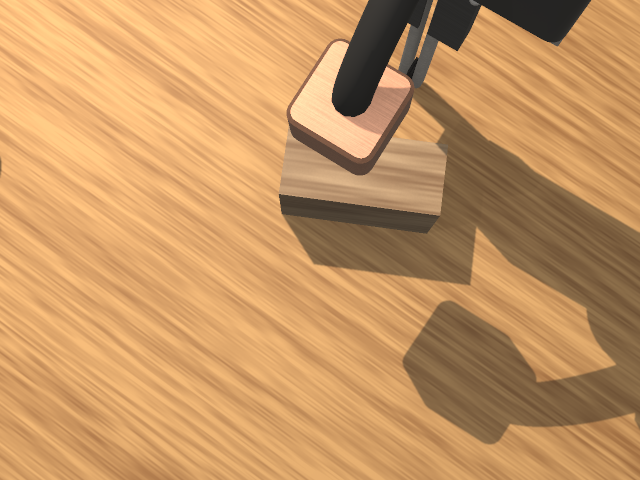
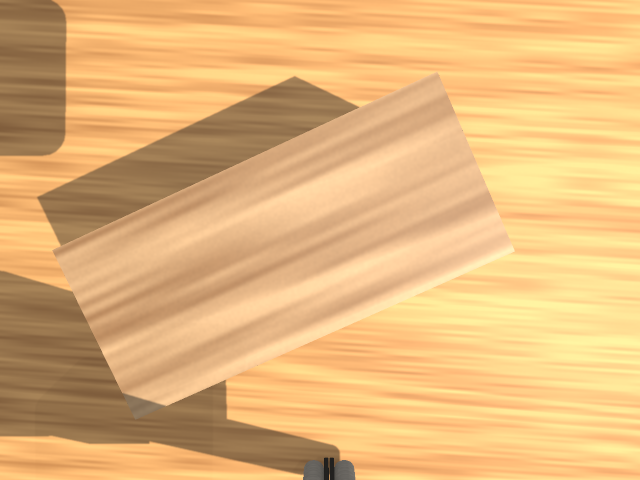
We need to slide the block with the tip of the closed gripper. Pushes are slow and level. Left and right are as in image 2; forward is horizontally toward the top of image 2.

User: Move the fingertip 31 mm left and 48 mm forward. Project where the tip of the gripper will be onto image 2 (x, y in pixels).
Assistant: [217, 300]

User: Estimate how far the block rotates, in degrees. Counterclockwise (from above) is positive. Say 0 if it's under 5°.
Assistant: -20
